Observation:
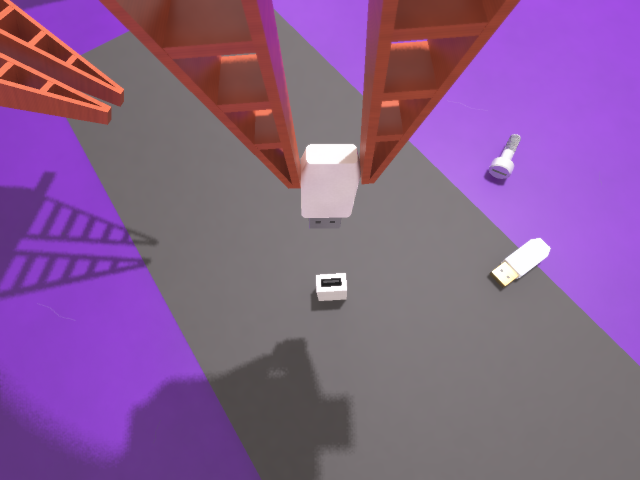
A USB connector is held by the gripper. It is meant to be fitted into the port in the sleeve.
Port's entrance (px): [331, 282]
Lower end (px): [324, 223]
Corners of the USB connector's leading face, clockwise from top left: [308, 218], [339, 218], [340, 228], [308, 229]
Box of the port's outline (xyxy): [320, 277, 342, 287]
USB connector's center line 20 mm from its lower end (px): [327, 196]
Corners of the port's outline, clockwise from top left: [320, 278], [341, 277], [342, 286], [320, 287]
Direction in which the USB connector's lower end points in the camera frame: [-0.04, 0.41, 0.91]
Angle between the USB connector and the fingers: 6 deg
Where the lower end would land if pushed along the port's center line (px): [330, 282]
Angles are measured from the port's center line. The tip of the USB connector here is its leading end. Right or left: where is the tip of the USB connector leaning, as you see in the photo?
left
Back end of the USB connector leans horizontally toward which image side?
Right
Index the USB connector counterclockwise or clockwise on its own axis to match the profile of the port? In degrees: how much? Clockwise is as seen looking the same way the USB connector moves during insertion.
1 deg counterclockwise
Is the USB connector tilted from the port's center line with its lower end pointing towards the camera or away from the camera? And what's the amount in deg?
1 deg towards
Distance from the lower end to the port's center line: 0 mm
